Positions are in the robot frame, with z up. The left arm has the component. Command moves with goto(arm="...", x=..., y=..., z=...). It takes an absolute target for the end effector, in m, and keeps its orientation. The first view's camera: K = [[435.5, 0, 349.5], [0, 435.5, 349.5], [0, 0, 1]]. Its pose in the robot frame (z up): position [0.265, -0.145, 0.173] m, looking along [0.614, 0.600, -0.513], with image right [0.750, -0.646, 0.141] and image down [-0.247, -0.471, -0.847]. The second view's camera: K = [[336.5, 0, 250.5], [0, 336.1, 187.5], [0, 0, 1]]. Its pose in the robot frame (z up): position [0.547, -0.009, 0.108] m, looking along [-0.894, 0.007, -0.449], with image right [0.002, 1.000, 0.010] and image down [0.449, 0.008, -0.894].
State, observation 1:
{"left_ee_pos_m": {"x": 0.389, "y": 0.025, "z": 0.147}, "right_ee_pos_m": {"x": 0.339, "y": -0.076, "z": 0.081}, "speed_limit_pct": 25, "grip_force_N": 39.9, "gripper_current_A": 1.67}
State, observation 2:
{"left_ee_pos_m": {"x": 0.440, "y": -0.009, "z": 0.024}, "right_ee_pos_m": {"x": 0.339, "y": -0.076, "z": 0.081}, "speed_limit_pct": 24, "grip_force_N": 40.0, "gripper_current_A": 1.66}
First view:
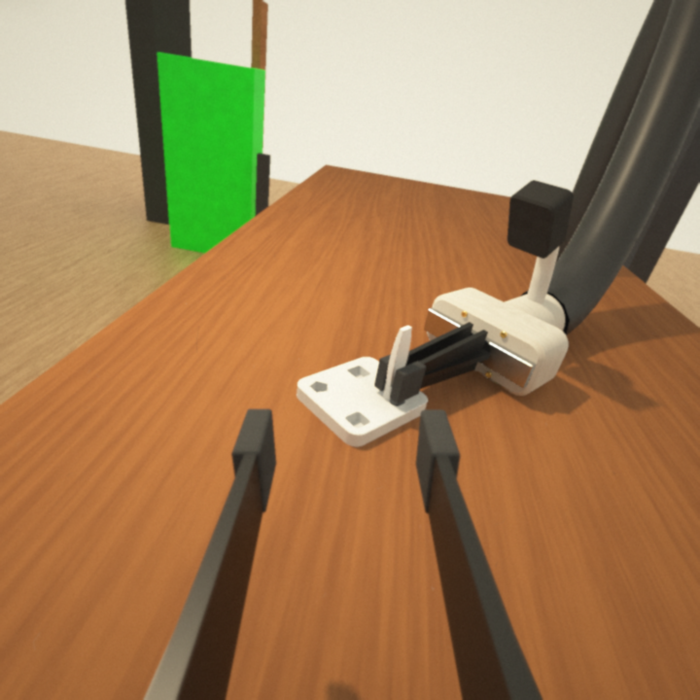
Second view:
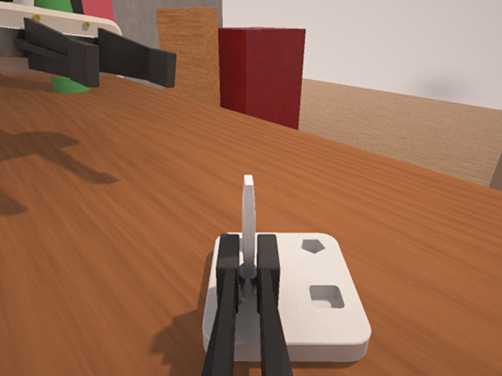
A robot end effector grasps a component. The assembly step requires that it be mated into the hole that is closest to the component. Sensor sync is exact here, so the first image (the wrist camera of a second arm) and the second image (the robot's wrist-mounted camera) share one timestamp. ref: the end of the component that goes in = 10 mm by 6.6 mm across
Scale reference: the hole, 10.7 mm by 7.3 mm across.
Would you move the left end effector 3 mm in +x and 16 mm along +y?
goto(arm="left", x=0.443, y=0.007, z=0.024)
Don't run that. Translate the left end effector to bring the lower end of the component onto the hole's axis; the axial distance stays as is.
goto(arm="left", x=0.442, y=-0.014, z=0.024)
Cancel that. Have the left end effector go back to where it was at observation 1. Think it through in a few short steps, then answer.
Now at {"x": 0.440, "y": -0.009, "z": 0.024}
Move by {"x": -0.051, "y": 0.034, "z": 0.123}
x: 0.440 - 0.051 = 0.389
y: -0.009 + 0.034 = 0.025
z: 0.024 + 0.123 = 0.147
=> goto(arm="left", x=0.389, y=0.025, z=0.147)
